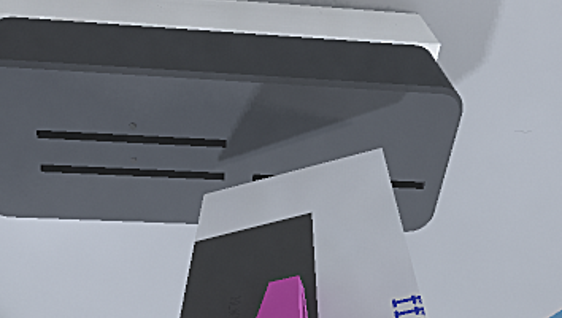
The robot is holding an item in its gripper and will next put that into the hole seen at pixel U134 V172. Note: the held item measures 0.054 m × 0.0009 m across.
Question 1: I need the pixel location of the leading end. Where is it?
(291, 172)
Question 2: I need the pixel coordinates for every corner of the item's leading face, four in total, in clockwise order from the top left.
(208, 193), (377, 148), (377, 151), (209, 195)
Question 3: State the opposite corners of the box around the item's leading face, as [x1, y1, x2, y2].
[208, 148, 377, 195]
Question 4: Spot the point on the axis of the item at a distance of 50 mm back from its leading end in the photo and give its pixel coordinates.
(292, 269)
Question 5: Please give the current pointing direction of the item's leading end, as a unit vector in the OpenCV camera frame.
[0.02, -0.57, 0.82]
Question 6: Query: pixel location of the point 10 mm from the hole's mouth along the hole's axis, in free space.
(131, 189)
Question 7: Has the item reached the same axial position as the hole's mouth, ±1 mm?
No
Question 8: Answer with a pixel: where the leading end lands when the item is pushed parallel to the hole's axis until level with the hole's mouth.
(287, 151)
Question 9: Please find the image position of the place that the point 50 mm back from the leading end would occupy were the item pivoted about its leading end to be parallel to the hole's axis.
(311, 279)
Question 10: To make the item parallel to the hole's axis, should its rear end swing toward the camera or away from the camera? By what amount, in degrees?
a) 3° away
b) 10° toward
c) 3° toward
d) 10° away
a
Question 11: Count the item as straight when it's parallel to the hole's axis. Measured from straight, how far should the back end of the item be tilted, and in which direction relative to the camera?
3°, away from the camera
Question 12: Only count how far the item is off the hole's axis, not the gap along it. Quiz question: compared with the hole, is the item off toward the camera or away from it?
Toward it
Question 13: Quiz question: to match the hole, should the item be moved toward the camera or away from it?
Away from it
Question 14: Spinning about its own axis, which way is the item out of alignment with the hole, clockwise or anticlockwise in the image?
It's out anticlockwise.
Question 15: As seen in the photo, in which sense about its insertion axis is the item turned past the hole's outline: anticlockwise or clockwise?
anticlockwise
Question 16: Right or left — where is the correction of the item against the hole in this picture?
Left
